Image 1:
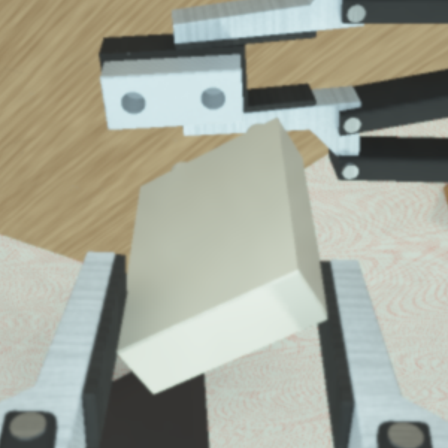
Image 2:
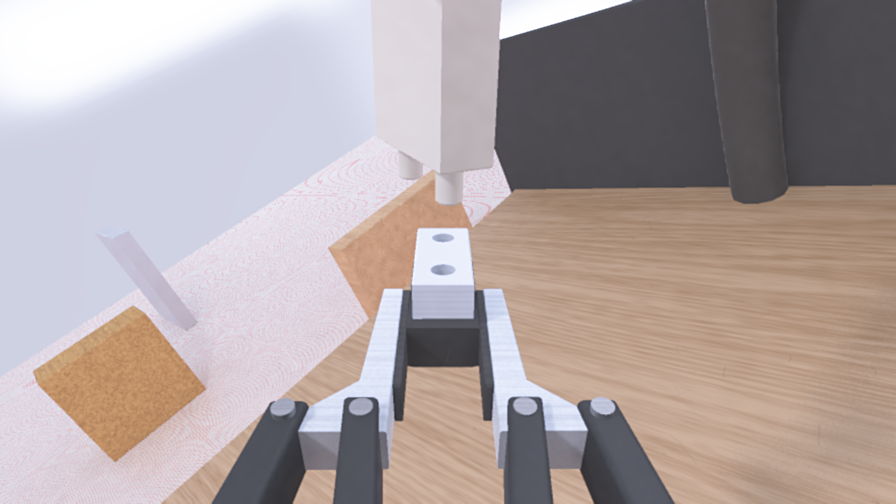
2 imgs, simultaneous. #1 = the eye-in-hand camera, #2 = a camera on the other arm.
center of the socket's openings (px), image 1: [173, 100]
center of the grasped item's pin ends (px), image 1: [220, 152]
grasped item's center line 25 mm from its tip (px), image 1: [220, 212]
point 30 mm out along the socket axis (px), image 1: [167, 162]
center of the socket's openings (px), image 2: [443, 252]
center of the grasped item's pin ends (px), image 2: [428, 188]
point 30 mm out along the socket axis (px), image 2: [443, 139]
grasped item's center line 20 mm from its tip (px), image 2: [428, 98]
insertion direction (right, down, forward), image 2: [0.00, 0.91, 0.41]
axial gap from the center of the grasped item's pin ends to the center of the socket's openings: 21.3 mm
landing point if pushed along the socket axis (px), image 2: [429, 272]
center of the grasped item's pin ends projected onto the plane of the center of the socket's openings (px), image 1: [220, 109]
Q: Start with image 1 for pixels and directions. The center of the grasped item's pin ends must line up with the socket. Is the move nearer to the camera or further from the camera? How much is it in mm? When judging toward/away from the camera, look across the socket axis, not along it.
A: 1.9 mm nearer
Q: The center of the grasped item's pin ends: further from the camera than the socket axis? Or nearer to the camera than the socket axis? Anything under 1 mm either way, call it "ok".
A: further
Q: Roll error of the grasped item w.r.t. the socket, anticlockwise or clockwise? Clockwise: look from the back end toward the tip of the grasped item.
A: anticlockwise
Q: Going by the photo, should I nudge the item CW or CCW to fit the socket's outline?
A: Nudge it 27° CW.
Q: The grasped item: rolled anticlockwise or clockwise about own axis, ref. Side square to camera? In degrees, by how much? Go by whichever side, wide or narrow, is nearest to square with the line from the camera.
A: 30° anticlockwise
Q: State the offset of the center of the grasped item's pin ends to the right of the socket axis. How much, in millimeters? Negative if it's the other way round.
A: 11.9
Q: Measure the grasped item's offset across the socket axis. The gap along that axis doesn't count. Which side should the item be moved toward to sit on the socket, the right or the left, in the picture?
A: left
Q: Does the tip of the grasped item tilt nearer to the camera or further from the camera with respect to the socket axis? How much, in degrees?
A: 1° further
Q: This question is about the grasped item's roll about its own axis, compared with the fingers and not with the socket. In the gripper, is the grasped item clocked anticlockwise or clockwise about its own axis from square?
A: anticlockwise
